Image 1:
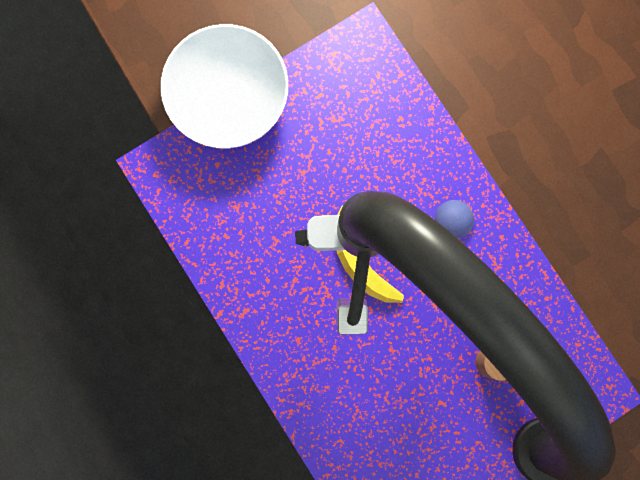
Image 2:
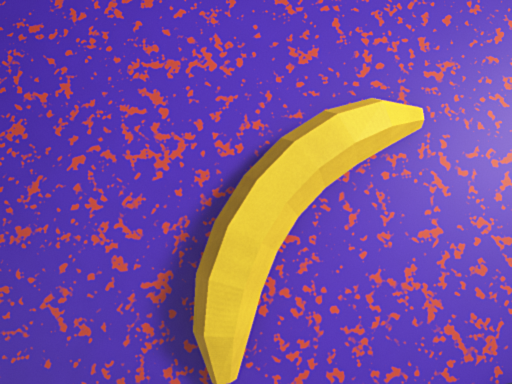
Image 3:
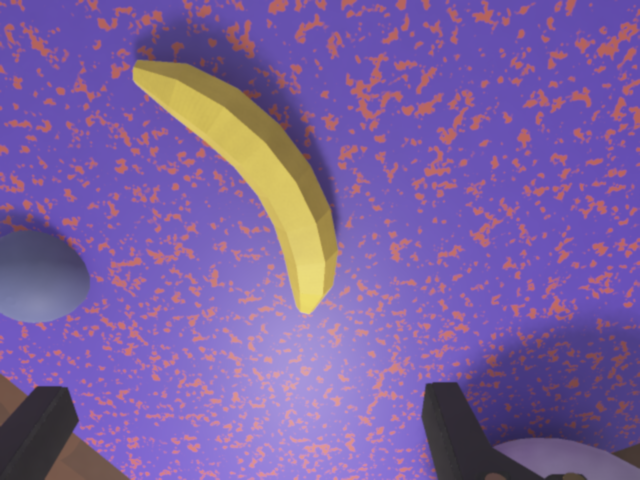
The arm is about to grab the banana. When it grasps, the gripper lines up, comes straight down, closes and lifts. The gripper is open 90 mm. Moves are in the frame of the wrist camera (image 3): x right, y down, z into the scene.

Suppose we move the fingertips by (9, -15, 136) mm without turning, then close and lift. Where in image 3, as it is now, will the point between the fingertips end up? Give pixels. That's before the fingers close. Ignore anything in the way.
(302, 286)

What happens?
It's held firmly, and lifts cleanly.

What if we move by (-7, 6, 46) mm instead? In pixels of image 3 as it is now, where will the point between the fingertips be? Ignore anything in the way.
(251, 370)

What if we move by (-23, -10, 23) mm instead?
(188, 341)

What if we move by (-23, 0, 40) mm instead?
(202, 359)

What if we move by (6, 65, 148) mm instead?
(299, 418)

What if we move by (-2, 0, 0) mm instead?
(241, 401)

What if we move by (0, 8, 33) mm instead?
(265, 389)

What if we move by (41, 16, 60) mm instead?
(377, 385)

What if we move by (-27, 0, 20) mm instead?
(172, 376)
